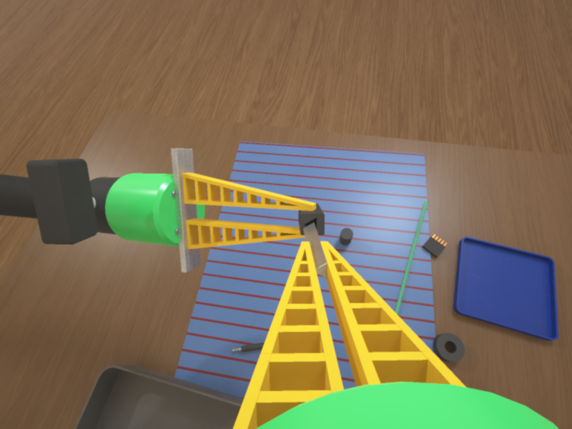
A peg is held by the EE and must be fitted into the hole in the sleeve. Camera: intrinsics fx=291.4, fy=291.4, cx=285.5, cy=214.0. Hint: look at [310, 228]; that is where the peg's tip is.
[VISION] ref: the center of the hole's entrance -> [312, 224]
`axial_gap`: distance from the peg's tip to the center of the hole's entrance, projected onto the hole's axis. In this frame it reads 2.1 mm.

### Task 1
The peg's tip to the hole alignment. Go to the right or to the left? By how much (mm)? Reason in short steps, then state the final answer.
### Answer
Tip at [310, 228], hole at [312, 224]
Gap along the axis ≈ 2.1 mm
Pushed straight in, it lands at [310, 227]
Its miss has a component of 2.2 px to the left
Scale that way ≈ 1.39 px/mm
Offset = 2.2 / 1.39 = 1.6 mm
Answer: Right, 1.6 mm
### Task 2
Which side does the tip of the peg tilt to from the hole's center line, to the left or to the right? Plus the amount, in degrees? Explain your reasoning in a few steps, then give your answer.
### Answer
Tip at [310, 228]
50 mm back along its center line: [318, 257]
If it were straight, that would be at [316, 250]
The difference has a component of 1.8 px to the right
At about 1.83 px/mm, that's 1.8 / 1.83 = 1.0 mm
Its rear end leans asin(1.0 / 50) = 1° that way, so its tip points to the left
Answer: Left, 1°
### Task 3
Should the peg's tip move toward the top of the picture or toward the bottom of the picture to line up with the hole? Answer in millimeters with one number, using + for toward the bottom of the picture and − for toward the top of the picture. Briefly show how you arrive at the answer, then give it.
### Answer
Tip at [310, 228], hole at [312, 224]
Gap along the axis ≈ 2.1 mm
Pushed straight in, it lands at [310, 227]
Its miss has a component of 2.9 px toward the bottom of the picture
Scale that way ≈ 1.35 px/mm
Offset = 2.9 / 1.35 = 2.1 mm
Answer: -2.1
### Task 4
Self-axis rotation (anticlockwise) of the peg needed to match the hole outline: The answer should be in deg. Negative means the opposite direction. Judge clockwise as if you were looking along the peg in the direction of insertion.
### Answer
0
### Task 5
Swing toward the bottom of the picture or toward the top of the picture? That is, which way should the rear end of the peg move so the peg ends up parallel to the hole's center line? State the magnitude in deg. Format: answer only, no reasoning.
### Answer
Up, 5°
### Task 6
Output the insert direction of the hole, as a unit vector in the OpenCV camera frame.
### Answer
[0.01, -0.20, 0.98]
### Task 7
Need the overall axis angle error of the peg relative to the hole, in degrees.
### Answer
5°
